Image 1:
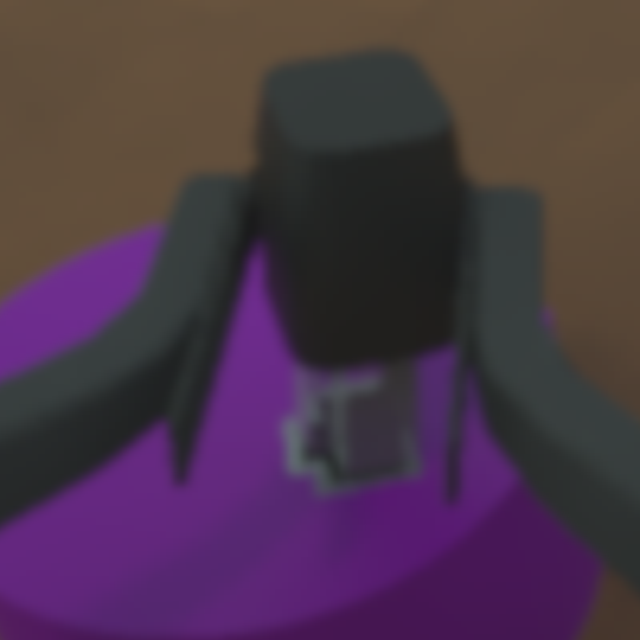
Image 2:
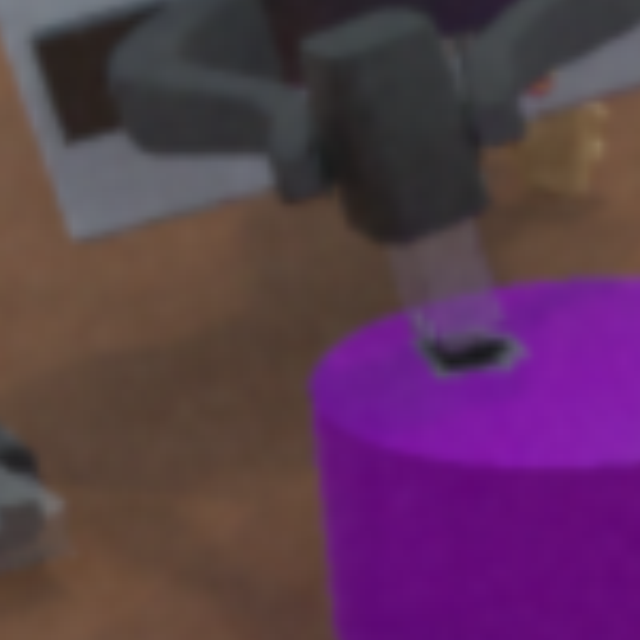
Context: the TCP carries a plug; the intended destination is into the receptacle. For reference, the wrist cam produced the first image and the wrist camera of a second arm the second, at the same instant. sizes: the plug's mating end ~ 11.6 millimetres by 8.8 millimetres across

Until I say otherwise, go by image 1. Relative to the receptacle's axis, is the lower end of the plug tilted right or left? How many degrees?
left, 11°

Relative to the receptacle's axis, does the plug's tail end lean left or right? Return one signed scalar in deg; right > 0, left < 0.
11

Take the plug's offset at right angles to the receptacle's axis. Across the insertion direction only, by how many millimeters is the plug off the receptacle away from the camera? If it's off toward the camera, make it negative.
-1.5 mm

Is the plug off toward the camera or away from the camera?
toward the camera

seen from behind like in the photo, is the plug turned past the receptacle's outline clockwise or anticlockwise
anticlockwise

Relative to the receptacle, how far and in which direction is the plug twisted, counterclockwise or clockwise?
It's twisted 10° counterclockwise.

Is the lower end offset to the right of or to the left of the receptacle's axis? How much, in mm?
right, 0.3 mm
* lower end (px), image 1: (364, 428)
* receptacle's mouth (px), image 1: (361, 432)
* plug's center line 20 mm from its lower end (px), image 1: (359, 268)
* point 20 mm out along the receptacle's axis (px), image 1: (310, 282)
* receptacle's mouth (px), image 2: (462, 352)
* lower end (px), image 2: (453, 333)
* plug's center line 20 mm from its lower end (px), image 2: (407, 178)
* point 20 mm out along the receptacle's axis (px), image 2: (449, 189)
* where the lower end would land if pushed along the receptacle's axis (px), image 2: (455, 349)
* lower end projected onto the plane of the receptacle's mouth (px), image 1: (369, 442)
